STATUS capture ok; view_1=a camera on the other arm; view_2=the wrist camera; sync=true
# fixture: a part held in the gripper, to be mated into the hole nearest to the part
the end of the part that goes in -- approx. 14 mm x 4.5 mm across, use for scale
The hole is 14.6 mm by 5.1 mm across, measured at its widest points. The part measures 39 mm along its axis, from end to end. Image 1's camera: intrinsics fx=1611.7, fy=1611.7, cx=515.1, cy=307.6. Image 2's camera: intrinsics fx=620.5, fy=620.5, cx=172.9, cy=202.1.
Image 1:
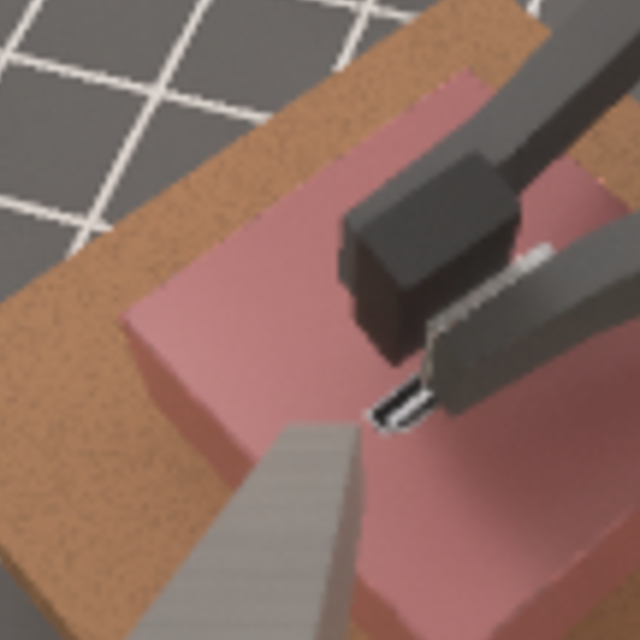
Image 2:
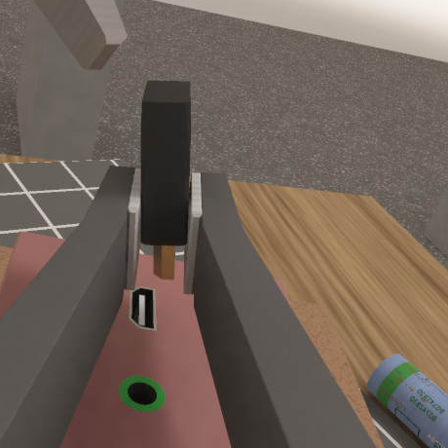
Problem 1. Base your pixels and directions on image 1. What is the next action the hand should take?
Tilt the part's back end 5° left and 13° away from the camera, pivoting on its tip. Roll it 4° counterclockwise, as seen from its back end. Move the part 1.2 mm left and 3.0 mm towards the camera. Then push it straight in.
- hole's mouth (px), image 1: (419, 396)
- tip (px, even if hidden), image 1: (422, 324)
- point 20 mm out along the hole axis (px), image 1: (413, 324)
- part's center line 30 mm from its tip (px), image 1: (436, 245)
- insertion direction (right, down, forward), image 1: [-0.01, 0.51, 0.86]
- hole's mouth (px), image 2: (142, 306)
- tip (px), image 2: (164, 263)
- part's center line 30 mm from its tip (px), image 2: (166, 133)
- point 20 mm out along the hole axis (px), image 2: (162, 235)
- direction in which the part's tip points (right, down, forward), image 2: [-0.02, 0.91, 0.41]
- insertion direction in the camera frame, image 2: [-0.24, 0.86, 0.45]
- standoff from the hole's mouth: 14.7 mm
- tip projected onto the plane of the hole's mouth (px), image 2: (149, 315)
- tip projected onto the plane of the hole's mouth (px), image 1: (426, 376)
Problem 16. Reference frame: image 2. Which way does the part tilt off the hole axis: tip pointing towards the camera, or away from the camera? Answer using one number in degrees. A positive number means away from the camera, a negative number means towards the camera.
-2
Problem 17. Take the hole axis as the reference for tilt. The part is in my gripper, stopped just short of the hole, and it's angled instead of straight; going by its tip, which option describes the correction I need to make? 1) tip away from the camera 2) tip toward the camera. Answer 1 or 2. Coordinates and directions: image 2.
1
